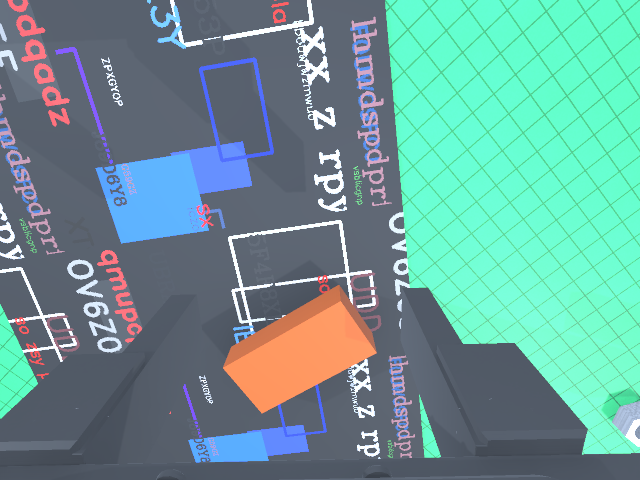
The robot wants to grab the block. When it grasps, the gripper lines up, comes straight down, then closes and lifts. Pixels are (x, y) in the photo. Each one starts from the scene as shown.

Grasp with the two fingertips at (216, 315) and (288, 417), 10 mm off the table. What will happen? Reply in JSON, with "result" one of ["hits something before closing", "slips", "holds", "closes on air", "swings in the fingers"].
{"result": "holds"}

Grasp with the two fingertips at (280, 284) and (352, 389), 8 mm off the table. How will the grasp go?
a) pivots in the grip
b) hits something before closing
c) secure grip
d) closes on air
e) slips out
c

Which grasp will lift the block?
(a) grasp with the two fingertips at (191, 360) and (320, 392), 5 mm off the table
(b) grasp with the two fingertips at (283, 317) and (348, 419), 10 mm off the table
(b)

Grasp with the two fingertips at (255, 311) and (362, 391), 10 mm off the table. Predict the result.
It's held firmly, and lifts cleanly.

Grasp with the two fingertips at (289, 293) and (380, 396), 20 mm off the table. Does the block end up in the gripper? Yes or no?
No

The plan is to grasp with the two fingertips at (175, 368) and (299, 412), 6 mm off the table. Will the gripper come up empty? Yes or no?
Yes
